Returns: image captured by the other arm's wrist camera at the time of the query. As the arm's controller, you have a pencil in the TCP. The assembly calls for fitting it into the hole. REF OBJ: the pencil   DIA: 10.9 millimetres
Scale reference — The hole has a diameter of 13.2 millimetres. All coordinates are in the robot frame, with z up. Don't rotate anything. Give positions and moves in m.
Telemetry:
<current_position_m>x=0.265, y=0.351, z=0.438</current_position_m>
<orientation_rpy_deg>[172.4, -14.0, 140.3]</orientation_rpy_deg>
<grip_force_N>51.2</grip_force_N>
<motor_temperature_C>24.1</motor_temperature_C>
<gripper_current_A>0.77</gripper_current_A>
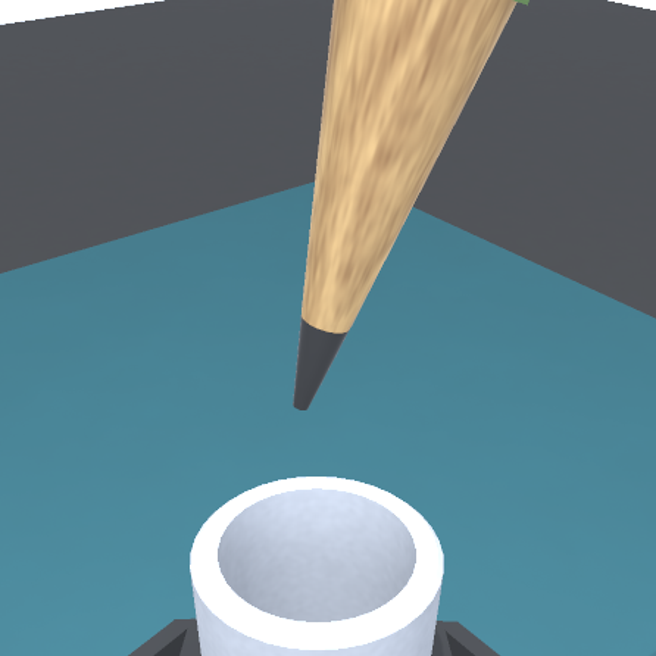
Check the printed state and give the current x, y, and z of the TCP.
x=0.265, y=0.351, z=0.438
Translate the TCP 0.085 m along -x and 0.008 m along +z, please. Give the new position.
x=0.180, y=0.351, z=0.446
